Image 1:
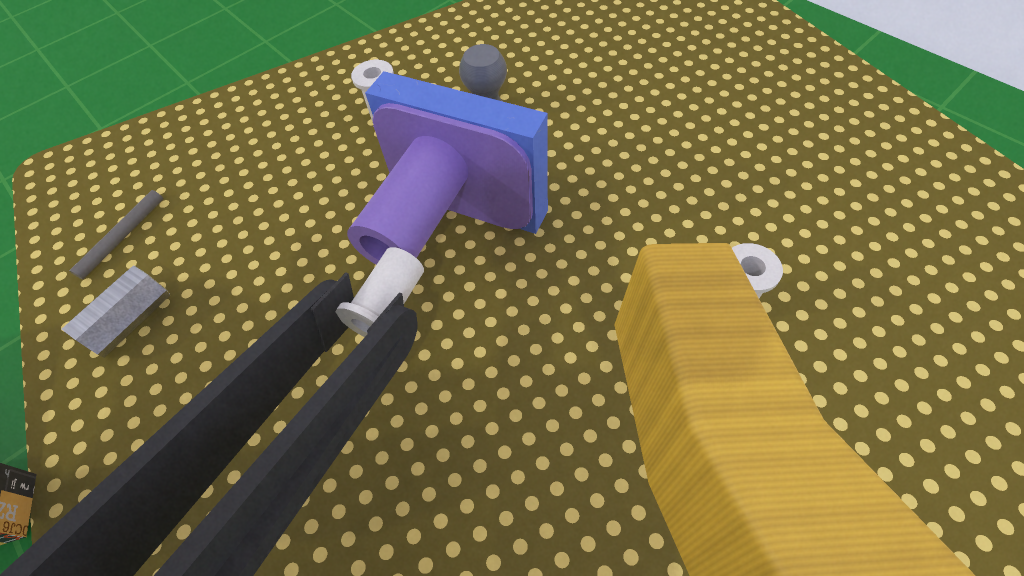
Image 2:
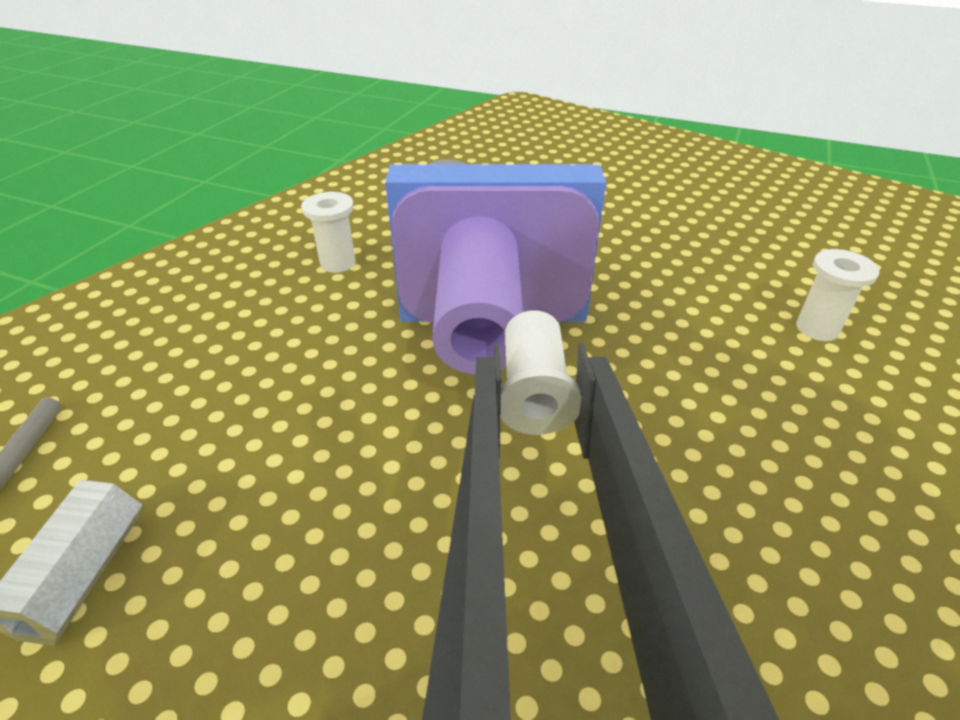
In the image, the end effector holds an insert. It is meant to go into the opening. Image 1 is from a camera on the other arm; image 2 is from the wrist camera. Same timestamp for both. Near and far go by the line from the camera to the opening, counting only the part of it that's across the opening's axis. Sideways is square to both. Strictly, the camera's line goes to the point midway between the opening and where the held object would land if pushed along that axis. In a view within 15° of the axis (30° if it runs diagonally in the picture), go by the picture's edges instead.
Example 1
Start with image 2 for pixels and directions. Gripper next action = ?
Shift the insert 12.6 mm left and 3.9 mm farther from the camera. Then push it straight in.
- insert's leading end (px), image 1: (405, 261)
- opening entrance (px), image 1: (378, 250)
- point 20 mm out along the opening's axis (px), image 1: (343, 301)
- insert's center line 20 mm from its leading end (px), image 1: (369, 316)
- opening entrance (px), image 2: (478, 340)
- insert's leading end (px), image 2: (532, 332)
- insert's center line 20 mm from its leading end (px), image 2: (538, 394)
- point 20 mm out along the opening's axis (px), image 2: (478, 399)
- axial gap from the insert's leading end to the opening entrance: 2.9 mm
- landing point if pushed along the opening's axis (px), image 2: (531, 325)
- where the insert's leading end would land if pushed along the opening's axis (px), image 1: (410, 253)
